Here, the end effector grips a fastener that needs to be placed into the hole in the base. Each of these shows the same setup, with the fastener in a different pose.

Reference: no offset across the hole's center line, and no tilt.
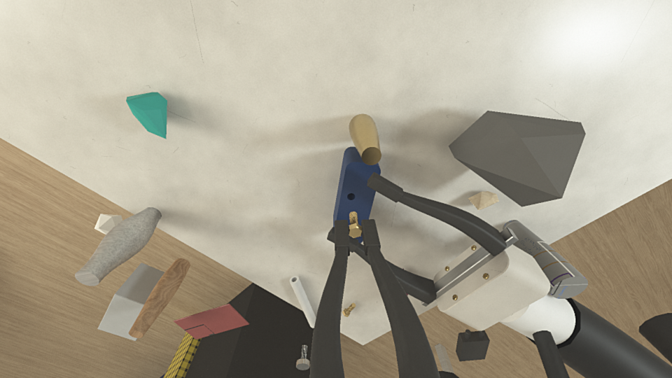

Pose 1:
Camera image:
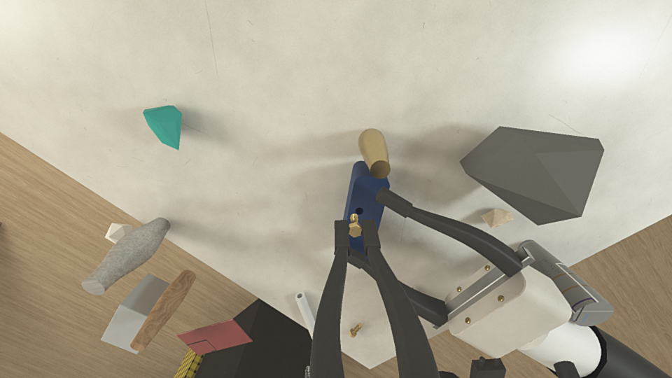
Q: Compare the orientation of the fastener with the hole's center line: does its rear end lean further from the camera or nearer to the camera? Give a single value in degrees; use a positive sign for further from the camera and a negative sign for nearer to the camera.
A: -5

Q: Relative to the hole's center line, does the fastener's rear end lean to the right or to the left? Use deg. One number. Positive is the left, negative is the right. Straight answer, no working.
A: 0

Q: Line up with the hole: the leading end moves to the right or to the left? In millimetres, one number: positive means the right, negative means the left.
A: 4

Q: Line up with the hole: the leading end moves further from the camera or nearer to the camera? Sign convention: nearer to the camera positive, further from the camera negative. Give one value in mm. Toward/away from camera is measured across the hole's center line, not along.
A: -6

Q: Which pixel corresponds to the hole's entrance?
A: [359, 211]

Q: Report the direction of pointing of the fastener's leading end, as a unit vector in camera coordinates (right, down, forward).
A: [0.03, -0.37, 0.93]

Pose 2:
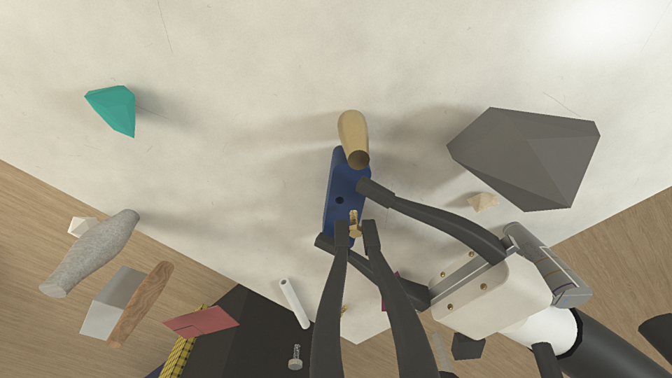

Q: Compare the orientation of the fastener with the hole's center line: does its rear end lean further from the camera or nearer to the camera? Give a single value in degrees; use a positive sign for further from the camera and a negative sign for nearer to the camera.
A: 5

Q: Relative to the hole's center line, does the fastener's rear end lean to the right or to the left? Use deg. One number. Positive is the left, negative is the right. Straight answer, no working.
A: 1

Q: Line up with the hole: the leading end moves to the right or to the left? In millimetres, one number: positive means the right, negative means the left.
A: -10

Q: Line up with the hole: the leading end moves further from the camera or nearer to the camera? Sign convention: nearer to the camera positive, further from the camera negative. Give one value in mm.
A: 5

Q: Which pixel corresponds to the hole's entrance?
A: [339, 200]

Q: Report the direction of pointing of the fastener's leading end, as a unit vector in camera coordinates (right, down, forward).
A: [-0.01, -0.62, 0.79]

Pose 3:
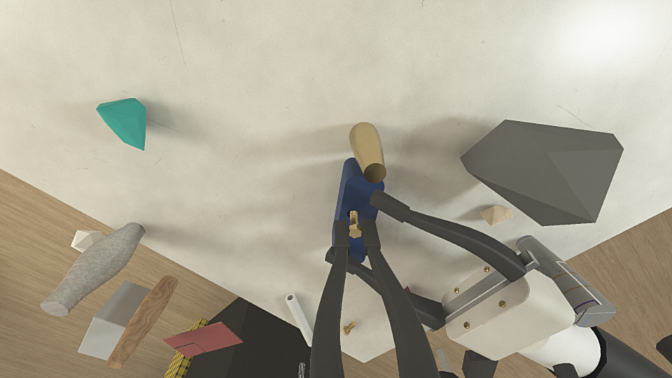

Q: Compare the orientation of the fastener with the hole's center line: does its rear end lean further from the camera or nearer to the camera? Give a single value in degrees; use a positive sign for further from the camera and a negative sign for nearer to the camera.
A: 4

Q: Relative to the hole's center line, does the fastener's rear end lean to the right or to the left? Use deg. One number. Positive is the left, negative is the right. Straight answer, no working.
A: 1

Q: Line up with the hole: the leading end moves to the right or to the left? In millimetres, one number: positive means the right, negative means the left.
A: -2

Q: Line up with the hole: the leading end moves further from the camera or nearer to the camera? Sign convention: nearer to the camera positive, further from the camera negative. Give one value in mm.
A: -1

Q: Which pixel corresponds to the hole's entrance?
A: [351, 213]

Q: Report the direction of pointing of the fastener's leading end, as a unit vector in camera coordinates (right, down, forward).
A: [0.00, -0.57, 0.82]

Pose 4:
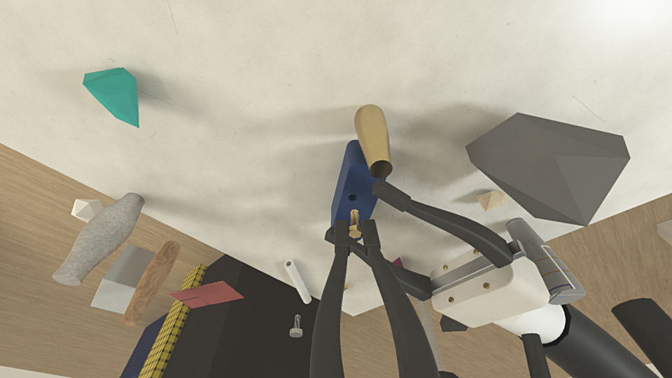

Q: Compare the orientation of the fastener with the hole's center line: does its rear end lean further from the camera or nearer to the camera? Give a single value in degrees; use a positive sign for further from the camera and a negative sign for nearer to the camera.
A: 0

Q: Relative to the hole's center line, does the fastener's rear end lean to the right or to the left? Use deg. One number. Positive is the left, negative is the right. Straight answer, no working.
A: 2

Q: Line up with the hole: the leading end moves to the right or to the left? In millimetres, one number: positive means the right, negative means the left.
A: -1

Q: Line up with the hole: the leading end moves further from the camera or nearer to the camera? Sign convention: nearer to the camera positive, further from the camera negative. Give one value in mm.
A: 5

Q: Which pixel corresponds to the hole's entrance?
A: [352, 197]

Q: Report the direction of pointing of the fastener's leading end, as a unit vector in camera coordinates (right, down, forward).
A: [0.04, -0.65, 0.76]

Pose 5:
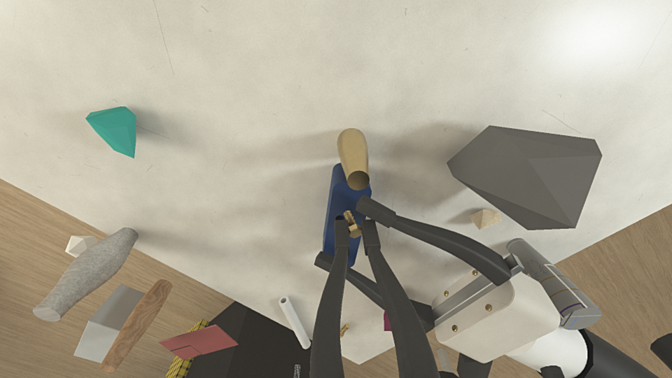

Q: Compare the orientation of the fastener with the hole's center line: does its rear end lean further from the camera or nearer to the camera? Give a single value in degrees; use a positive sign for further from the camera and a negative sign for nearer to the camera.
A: 8

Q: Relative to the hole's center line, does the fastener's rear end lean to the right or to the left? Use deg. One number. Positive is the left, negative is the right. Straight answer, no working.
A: -13

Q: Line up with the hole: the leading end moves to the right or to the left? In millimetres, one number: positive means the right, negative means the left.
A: -6

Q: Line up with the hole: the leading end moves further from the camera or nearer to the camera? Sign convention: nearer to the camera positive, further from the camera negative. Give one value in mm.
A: -6

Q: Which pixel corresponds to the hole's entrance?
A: [339, 218]

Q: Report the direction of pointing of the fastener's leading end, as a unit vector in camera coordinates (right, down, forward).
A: [-0.25, -0.59, 0.77]

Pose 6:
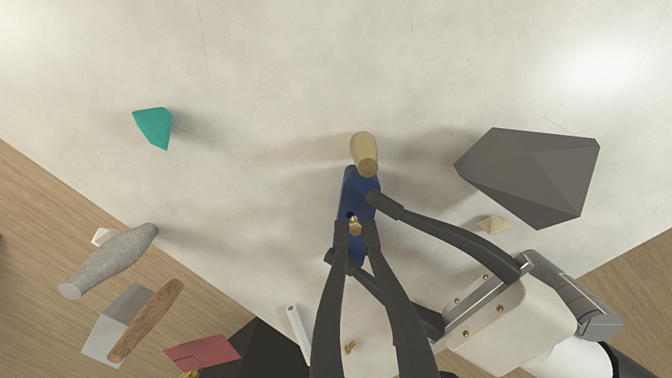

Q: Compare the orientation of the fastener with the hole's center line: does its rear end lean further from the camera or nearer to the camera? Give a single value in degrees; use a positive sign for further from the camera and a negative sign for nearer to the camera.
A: -10

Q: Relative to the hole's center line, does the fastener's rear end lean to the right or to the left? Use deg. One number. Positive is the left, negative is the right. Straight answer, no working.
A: -1

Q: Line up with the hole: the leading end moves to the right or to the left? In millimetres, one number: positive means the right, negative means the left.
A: -3

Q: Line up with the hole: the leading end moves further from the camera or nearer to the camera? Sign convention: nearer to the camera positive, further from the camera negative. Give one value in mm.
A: -1

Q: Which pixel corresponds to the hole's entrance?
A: [349, 215]

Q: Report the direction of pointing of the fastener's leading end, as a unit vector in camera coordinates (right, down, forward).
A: [0.03, -0.23, 0.97]

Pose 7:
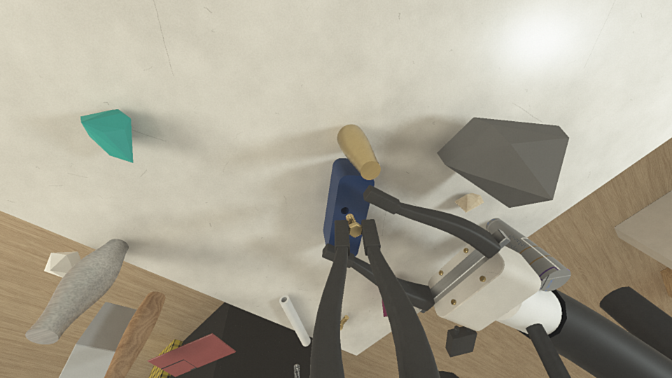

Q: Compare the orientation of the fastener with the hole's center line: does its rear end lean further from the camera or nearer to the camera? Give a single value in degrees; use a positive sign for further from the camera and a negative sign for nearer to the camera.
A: -8

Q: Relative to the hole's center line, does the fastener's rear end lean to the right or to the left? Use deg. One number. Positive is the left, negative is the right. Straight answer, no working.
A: -2

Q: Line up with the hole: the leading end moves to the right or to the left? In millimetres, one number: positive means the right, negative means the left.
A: -2

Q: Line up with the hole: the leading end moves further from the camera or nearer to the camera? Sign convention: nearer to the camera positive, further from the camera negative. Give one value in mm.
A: -2

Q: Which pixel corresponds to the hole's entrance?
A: [344, 210]

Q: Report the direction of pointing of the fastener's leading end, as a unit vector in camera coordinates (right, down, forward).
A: [-0.15, -0.36, 0.92]
